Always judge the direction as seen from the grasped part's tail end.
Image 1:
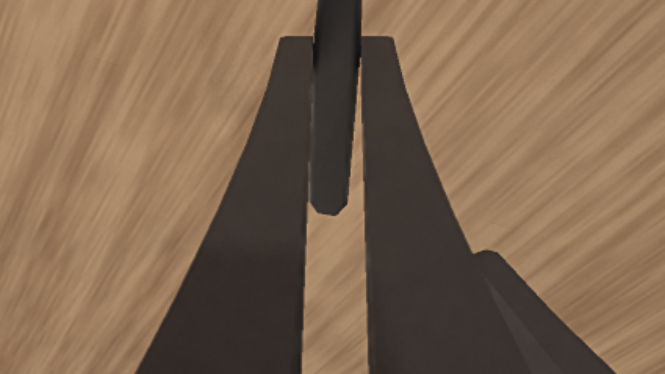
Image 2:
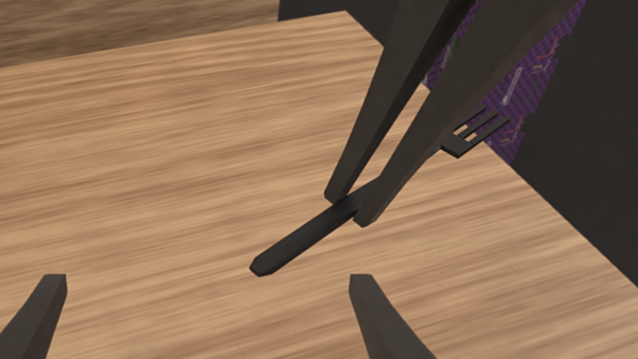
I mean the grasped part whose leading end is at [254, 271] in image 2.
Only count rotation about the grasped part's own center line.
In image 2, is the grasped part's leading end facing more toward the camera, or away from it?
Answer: toward
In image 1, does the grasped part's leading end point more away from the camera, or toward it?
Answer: away
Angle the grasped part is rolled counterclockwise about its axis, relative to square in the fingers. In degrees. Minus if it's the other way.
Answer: -9
